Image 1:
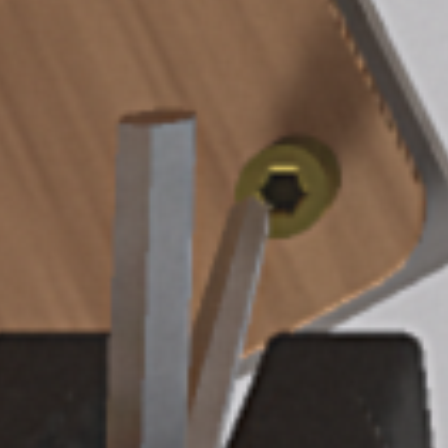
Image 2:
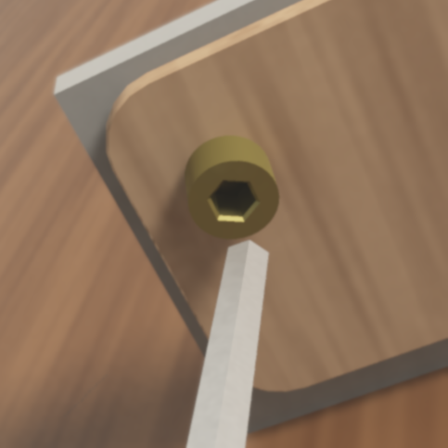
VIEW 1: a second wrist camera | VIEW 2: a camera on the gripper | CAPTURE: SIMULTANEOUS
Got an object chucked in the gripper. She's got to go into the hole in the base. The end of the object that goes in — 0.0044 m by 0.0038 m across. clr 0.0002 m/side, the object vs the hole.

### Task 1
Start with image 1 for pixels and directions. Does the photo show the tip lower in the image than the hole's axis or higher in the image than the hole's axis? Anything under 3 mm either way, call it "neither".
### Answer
neither

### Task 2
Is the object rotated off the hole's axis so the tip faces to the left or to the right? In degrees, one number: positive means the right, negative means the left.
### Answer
-12.0

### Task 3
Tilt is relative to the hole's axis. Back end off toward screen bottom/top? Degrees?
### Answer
Toward screen bottom, 3.1°
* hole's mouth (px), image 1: (281, 192)
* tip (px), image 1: (249, 217)
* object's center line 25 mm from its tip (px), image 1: (227, 302)
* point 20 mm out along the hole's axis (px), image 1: (223, 239)
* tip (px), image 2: (247, 258)
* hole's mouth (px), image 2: (233, 200)
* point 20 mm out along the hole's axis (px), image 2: (259, 314)
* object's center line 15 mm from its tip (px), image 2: (232, 349)
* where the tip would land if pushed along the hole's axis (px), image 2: (234, 201)
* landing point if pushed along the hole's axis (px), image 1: (280, 192)

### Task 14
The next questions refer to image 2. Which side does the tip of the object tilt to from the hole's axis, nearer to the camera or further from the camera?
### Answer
further

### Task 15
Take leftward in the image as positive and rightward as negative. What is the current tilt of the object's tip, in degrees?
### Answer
-10.7°
